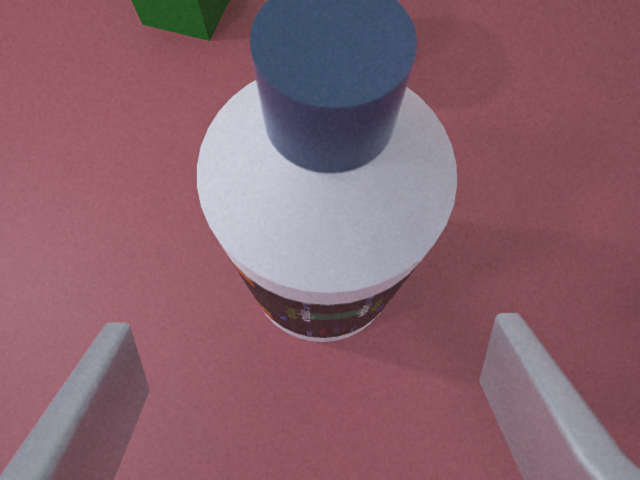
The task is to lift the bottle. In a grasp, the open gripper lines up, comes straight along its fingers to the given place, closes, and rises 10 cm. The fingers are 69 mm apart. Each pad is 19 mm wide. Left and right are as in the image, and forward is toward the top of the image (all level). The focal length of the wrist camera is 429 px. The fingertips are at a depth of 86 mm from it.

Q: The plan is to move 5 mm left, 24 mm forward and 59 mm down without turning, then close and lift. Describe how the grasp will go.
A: A finger hits the bottle on the way in.
